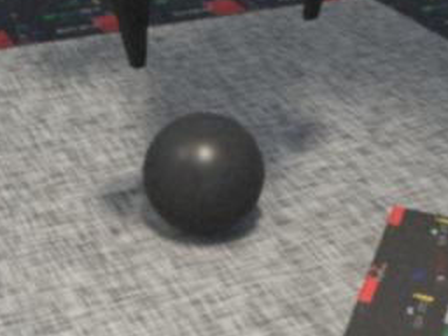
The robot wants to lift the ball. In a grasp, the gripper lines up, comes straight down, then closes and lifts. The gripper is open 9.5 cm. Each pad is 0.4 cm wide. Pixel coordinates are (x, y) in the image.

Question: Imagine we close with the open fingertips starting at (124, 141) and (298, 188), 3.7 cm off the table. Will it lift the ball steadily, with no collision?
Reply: Yes.
